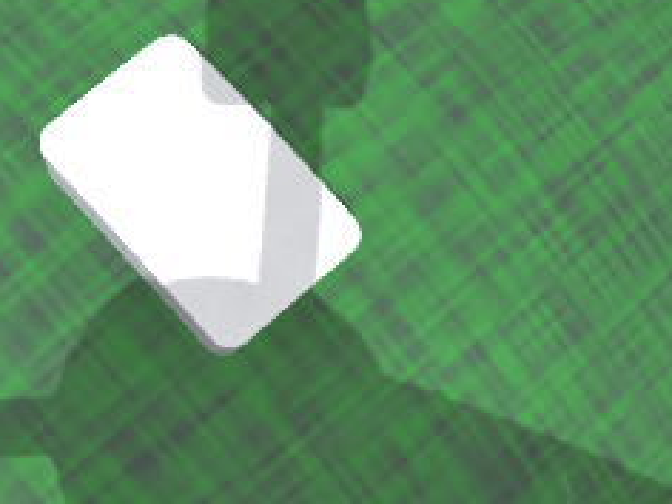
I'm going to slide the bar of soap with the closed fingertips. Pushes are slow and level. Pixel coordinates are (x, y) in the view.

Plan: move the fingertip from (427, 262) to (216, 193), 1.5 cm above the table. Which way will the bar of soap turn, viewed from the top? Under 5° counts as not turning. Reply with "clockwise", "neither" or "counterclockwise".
neither
